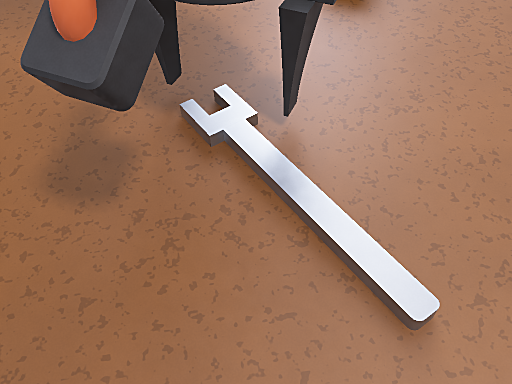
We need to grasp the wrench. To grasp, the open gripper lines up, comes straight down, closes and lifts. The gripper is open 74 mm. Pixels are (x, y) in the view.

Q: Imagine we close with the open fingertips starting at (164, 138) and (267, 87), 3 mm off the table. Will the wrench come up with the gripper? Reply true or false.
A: true
